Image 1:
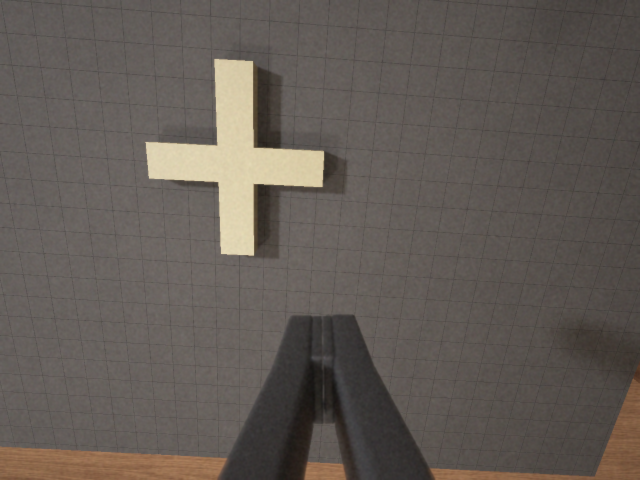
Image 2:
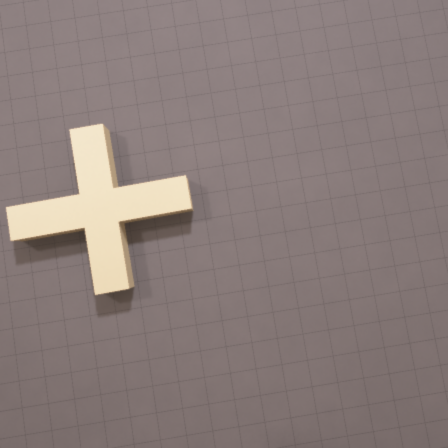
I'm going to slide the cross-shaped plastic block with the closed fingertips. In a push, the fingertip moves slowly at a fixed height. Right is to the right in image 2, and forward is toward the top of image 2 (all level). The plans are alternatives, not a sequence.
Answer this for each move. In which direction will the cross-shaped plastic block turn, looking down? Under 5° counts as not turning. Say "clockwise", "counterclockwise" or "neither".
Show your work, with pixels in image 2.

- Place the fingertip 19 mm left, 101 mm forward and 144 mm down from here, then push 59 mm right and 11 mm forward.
Center of mass: (102, 209)
Path: (37, 152) to (123, 137)
Looking along the push, its line passes 47 mm left of the center of mass.
Pushing on the left turns it clockwise.
Answer: clockwise

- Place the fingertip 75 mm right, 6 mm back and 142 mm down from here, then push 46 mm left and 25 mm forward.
Center of mass: (102, 209)
Path: (171, 309) to (103, 271)
Looking along the push, its line passes 36 mm left of the center of mass.
Pushing on the left turns it clockwise.
Answer: clockwise

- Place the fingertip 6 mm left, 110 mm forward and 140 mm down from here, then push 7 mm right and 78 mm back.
Center of mass: (102, 209)
Path: (54, 138) to (61, 252)
Looking along the push, its line passes 29 mm right of the center of mass.
Pushing on the right turns it counterclockwise.
Answer: counterclockwise

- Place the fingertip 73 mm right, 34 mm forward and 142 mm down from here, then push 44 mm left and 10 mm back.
Center of mass: (102, 209)
Path: (168, 250) to (102, 265)
Looking along the push, its line passes 37 mm left of the center of mass.
Pushing on the left turns it clockwise.
Answer: clockwise

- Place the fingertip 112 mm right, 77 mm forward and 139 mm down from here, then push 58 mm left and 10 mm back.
Center of mass: (102, 209)
Path: (226, 185) to (140, 200)
The line of the push goes through the center of mass.
That leaves almost no lever to turn it.
Answer: neither

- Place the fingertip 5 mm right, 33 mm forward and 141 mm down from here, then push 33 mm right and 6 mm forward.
Center of mass: (102, 209)
Path: (67, 251) to (116, 242)
Looking along the push, its line passes 24 mm right of the center of mass.
Pushing on the right turns it counterclockwise.
Answer: counterclockwise
